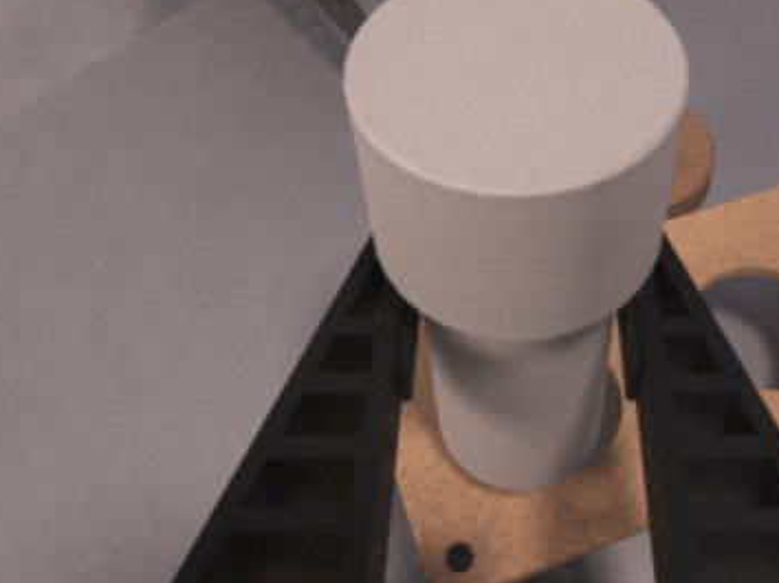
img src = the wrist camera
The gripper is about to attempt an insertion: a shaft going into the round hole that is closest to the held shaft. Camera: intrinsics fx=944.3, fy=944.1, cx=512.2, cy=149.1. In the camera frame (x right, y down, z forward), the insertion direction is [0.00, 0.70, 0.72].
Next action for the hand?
Shift the shaft 4 mm to the right and 6 mm further from the camera. Then guide it straight in.
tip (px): [520, 410]
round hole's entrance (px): [545, 400]
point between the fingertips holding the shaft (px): [518, 229]
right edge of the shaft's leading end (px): [601, 413]
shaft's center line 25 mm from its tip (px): [519, 332]
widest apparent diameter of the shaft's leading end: 161 px
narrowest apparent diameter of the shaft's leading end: 149 px
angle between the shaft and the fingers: 82.4°
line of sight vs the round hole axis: 29.3°
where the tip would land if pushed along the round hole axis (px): [519, 428]
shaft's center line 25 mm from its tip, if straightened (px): [521, 327]
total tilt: 2.1°
